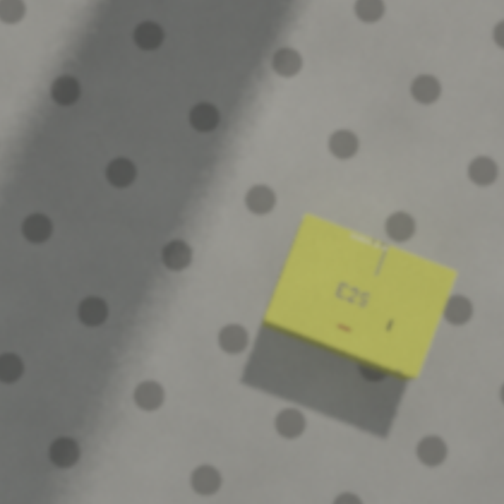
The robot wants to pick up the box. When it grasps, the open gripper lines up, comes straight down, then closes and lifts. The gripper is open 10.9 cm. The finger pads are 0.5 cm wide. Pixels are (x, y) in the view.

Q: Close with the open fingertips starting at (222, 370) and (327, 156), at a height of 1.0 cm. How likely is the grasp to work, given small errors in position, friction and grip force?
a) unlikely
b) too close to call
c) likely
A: a
